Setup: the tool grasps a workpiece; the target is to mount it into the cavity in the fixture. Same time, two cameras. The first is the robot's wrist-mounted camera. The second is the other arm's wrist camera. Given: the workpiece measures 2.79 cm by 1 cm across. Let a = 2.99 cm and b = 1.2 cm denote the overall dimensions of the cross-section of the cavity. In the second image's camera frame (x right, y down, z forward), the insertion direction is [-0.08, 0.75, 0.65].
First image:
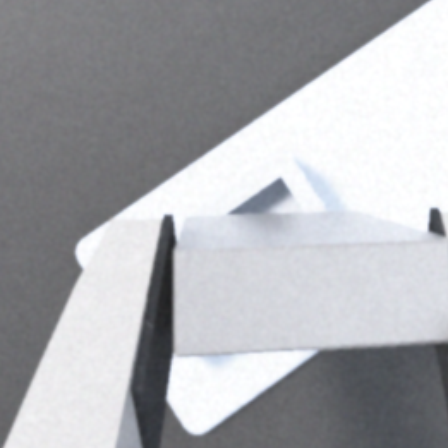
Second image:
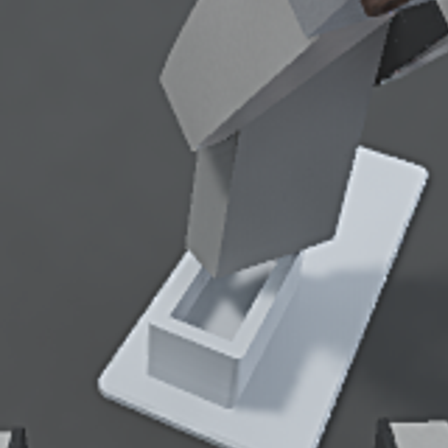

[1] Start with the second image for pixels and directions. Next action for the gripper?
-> Swing the workpiece's rear end 6° toward the viewer, pivoting on its tip. Twist it 33° anticlockwise, as seen from its rear end. Shift the workpiece 4 mm to the left and 7 mm toward the viewer. Then guide it straight in.
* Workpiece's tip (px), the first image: (272, 244)
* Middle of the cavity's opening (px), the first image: (225, 258)
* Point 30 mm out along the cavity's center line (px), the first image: (211, 305)
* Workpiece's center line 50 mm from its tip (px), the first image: (317, 296)
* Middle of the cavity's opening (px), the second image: (233, 274)
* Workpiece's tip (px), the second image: (261, 245)
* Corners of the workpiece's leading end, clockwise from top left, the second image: (185, 249), (301, 213), (333, 241), (215, 280)
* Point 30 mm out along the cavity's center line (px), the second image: (252, 144)
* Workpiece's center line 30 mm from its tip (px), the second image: (288, 104)
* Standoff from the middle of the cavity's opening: 2 mm
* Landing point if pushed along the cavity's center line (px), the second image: (259, 253)
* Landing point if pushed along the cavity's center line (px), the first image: (272, 242)
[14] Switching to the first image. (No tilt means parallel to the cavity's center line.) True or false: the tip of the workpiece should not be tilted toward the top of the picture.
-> False
